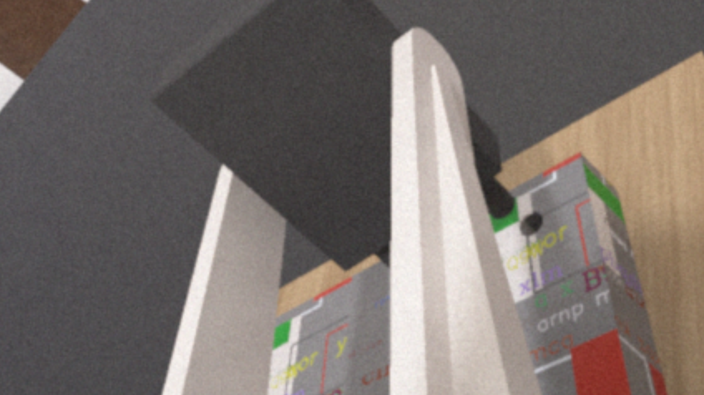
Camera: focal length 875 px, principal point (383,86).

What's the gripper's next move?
Swing the gripped piece's tail end 3° toward the bottom of the picture and 5° toward the viewer, pivoting on its leading end. Twist it 6° clockwise, as seen from its tail end. Shift the gripped piece 2.3 mm toward the top of the picture and 11.2 mm away from the viewer. Then push it straight in.
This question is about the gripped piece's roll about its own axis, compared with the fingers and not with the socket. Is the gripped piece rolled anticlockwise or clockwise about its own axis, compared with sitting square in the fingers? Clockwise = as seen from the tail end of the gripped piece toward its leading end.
Anticlockwise
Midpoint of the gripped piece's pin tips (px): (457,240)
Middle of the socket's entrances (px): (486,246)
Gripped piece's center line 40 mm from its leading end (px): (279,67)
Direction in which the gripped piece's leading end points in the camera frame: [0.65, 0.66, 0.37]
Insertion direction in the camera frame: [0.65, 0.61, 0.45]
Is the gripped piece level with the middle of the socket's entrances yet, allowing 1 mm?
No
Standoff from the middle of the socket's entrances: 14.2 mm
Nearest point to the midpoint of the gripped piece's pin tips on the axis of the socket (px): (435,202)
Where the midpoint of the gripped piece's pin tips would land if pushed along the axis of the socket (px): (510,286)
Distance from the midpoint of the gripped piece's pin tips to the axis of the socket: 11.5 mm
